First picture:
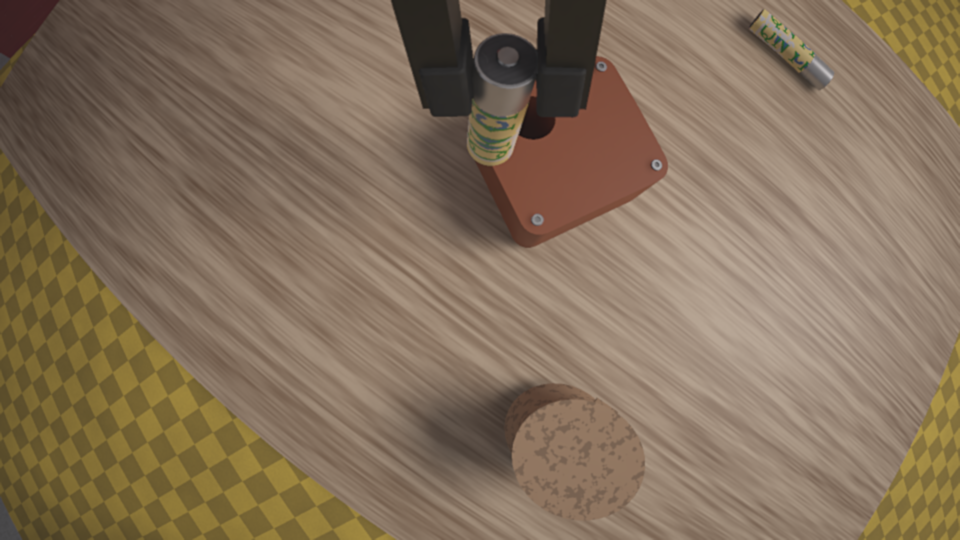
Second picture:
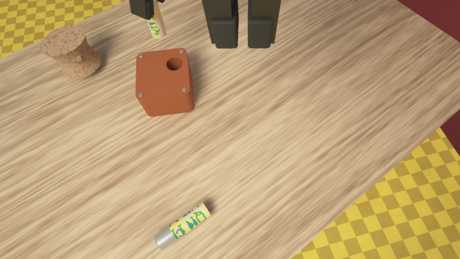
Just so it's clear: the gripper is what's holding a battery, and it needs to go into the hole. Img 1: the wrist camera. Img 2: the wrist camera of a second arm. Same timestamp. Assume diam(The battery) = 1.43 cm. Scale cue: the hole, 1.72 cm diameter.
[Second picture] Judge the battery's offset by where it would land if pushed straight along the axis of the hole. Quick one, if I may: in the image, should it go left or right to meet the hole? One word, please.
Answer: right

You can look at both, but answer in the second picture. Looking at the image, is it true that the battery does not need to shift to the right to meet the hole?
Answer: No

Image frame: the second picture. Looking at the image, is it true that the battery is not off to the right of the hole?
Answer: Yes

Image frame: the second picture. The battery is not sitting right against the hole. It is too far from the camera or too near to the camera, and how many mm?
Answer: Too far from the camera, by 23.5 mm.

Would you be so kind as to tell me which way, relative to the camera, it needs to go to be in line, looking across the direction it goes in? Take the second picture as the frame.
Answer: Toward the camera

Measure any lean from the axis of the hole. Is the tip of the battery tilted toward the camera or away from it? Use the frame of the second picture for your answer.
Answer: away

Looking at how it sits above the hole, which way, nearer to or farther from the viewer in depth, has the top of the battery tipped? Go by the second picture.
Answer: Toward the viewer

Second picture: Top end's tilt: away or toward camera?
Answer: toward
